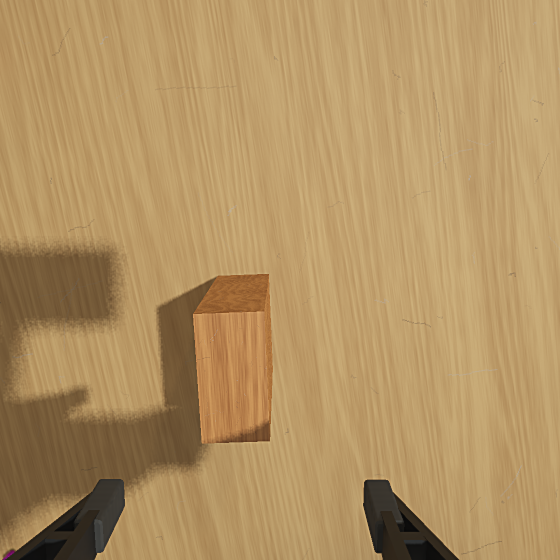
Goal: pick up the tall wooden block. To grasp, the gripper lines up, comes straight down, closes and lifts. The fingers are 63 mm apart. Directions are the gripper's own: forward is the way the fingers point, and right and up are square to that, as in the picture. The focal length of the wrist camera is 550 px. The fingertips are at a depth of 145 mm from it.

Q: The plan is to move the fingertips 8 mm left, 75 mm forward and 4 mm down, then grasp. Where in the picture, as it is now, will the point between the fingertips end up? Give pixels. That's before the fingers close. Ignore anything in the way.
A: [235, 397]

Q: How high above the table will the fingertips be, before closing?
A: 83 mm

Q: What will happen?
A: It's held firmly, and lifts cleanly.
